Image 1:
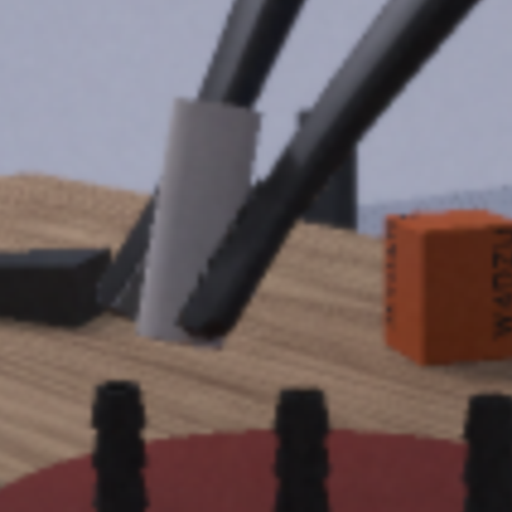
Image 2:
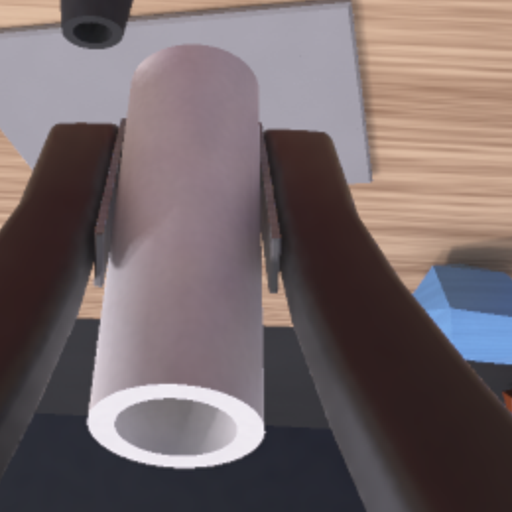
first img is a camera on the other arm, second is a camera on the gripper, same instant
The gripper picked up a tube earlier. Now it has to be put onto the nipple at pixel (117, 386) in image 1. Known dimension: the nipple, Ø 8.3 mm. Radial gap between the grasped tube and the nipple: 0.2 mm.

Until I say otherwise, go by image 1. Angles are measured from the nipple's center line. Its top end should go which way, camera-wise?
Toward the camera.
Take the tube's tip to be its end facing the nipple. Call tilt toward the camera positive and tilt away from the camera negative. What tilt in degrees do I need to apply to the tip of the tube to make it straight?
-10°
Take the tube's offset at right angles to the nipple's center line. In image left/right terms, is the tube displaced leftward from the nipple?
No
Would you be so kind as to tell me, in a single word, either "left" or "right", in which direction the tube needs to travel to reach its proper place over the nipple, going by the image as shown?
left
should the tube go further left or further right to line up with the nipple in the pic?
further left
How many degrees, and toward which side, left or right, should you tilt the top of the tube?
10 degrees, left
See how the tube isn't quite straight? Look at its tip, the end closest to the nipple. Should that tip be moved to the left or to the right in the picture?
Right
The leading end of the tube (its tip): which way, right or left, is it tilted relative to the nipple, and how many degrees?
Left, 10°
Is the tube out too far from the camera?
No
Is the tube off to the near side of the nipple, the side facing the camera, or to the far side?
near
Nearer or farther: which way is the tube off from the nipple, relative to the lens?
Nearer
